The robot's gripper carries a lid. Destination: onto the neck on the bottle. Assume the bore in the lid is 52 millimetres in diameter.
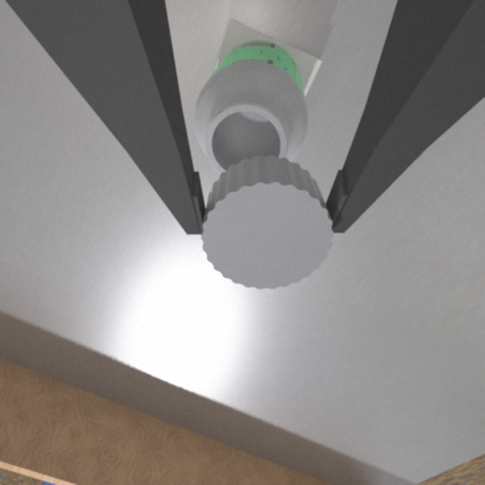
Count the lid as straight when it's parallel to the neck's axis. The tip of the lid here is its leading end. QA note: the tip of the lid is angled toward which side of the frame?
Left
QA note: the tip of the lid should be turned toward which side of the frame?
Right
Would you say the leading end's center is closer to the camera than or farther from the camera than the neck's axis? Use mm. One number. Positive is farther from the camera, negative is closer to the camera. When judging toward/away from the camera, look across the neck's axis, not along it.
11
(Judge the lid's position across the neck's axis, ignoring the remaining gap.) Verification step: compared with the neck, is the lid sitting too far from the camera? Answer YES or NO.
YES
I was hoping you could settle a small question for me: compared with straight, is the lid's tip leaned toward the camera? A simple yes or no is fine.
No
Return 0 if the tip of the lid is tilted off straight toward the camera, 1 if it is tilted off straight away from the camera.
1
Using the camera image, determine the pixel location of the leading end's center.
[264, 210]
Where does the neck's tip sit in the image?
[245, 146]
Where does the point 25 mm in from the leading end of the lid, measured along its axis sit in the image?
[266, 239]
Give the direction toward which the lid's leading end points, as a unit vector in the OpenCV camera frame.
[0.01, -0.59, 0.81]
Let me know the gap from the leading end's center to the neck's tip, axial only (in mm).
49 mm
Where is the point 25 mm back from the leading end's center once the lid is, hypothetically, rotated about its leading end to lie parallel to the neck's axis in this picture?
[262, 240]
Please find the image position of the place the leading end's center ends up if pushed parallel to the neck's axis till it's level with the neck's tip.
[267, 167]
